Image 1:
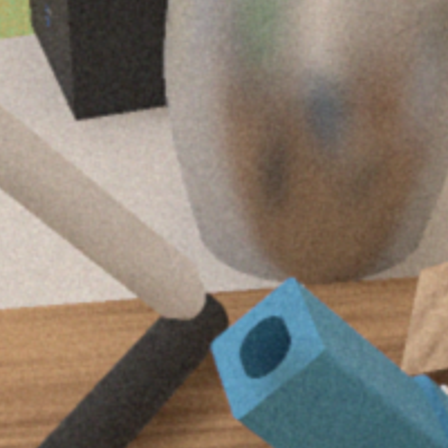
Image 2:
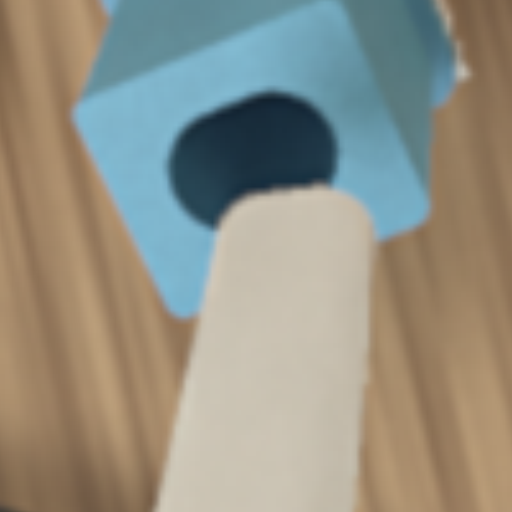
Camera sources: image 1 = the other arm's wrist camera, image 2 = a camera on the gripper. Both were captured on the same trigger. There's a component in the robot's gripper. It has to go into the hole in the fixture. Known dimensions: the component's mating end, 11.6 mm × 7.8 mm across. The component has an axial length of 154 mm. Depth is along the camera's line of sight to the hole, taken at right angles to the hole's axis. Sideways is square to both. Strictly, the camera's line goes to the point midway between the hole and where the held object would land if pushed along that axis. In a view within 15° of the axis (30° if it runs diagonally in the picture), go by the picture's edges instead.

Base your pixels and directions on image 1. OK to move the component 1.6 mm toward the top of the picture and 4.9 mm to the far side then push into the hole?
No. Roll the component 15 degrees counterclockwise, as seen from its back end. Then make that move, and guide it straight in.
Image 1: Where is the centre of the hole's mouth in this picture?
[264, 346]
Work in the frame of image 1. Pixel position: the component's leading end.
[194, 302]
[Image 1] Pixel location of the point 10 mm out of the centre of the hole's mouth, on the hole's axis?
[226, 315]
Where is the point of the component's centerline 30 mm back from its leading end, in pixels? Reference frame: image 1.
[65, 198]
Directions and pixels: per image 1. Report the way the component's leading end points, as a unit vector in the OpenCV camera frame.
[0.76, 0.53, 0.39]
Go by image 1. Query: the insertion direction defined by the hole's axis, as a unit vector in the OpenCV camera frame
[0.76, 0.53, 0.39]
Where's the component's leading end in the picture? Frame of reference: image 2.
[299, 223]
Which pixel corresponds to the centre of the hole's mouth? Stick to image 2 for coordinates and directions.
[253, 163]
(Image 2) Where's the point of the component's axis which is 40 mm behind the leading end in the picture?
[265, 448]
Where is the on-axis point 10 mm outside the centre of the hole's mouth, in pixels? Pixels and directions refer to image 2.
[244, 205]
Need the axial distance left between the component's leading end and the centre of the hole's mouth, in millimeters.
19.3 mm
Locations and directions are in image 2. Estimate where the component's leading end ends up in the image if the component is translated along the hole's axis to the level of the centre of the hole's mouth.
[312, 139]
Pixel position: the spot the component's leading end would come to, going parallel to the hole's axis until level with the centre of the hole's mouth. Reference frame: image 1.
[270, 364]
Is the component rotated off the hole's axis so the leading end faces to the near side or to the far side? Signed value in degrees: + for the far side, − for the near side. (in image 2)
0
